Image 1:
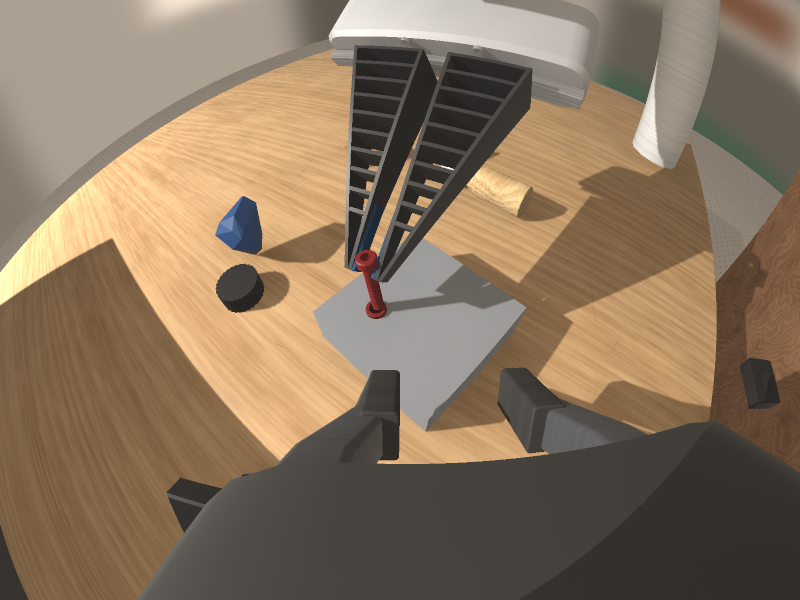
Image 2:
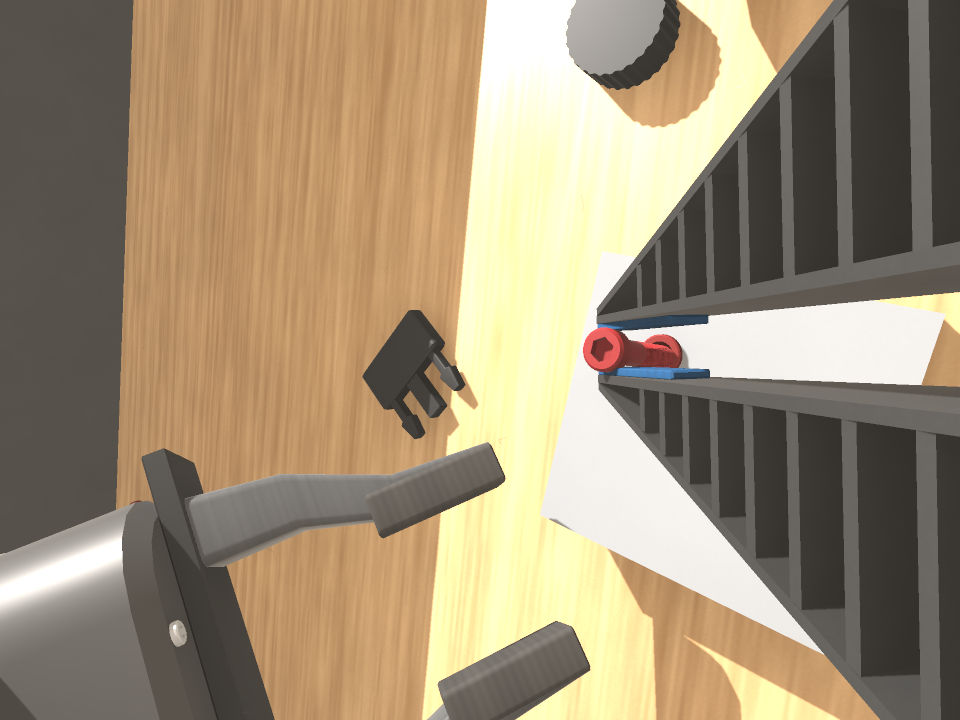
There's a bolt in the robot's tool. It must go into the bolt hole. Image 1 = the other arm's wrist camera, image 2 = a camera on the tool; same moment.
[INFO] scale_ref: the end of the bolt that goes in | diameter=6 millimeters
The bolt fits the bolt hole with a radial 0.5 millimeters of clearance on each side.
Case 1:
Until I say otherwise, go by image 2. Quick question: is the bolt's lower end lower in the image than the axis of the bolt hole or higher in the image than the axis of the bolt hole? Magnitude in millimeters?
0.7 mm lower

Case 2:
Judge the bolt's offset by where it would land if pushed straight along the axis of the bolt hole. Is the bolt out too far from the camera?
No

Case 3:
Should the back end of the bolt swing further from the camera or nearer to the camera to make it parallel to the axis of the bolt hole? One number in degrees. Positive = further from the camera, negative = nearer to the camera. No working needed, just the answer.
-1

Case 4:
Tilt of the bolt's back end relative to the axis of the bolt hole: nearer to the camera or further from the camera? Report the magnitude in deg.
1° further
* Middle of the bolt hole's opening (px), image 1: (375, 307)
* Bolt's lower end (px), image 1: (378, 305)
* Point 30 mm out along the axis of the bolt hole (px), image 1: (370, 268)
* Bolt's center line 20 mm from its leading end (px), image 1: (371, 279)
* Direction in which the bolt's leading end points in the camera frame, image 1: [0.10, 0.58, 0.81]
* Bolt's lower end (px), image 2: (663, 357)
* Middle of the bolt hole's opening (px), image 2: (659, 354)
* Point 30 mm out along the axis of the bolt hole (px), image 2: (610, 357)
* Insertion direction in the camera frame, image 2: [0.59, -0.03, 0.81]
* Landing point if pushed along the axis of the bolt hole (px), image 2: (664, 357)
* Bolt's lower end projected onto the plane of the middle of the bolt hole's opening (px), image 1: (378, 306)

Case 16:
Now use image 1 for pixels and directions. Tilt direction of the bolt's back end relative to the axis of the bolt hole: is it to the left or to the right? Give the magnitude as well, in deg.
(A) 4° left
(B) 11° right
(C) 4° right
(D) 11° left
A

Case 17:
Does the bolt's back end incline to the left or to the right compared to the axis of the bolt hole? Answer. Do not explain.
Left

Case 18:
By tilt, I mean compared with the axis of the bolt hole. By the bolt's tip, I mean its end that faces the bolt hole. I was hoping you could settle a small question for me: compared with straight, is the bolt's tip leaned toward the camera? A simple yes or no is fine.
Yes

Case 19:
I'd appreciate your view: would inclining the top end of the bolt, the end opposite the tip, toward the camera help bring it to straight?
Yes
